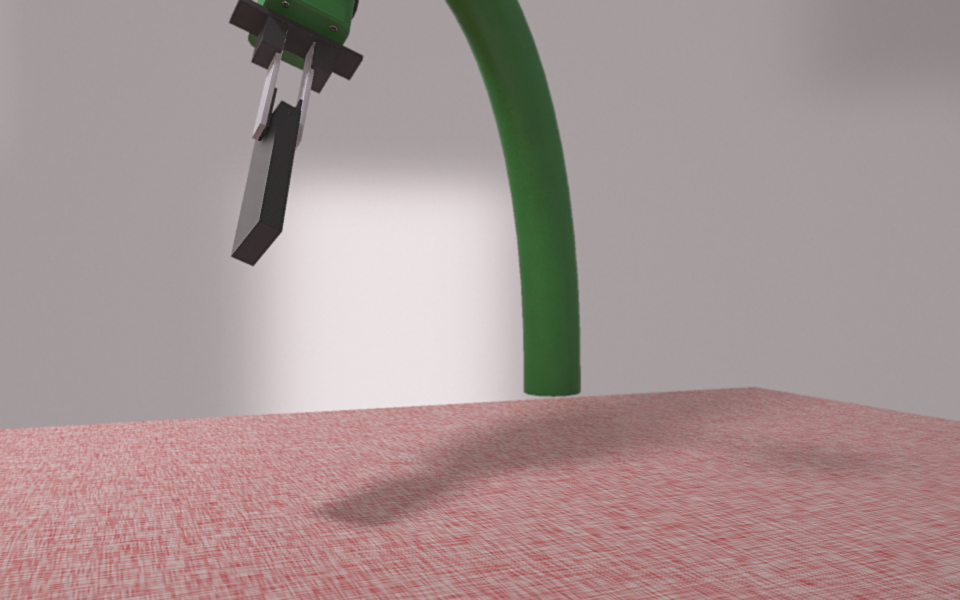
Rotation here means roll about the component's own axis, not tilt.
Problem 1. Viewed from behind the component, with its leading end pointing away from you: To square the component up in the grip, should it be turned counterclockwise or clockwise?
Clockwise
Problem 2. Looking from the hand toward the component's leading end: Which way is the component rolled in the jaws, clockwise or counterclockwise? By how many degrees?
Counterclockwise, 6°
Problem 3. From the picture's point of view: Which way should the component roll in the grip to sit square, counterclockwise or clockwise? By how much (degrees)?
Counterclockwise, 6°
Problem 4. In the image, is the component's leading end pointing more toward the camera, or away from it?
Toward
